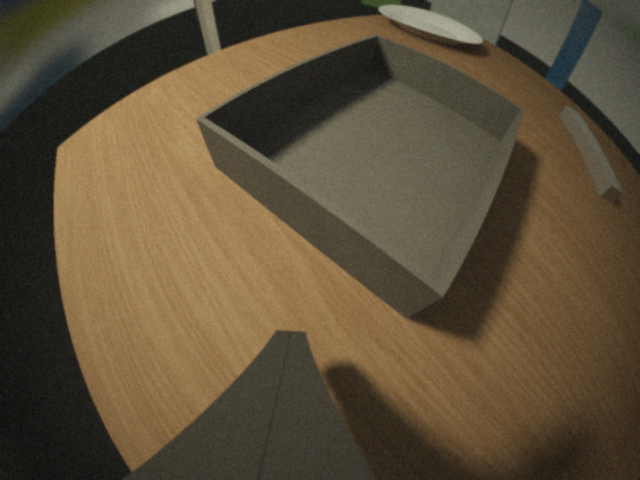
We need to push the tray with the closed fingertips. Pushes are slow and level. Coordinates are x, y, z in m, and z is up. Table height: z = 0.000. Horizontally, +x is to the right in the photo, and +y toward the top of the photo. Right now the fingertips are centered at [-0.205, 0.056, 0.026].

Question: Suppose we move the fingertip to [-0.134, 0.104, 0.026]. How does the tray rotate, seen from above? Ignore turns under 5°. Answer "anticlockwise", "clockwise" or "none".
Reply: anticlockwise

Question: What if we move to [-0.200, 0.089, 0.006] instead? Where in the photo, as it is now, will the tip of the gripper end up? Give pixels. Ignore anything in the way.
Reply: [305, 280]

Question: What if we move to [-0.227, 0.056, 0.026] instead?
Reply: [239, 336]

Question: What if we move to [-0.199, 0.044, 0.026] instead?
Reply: [305, 368]
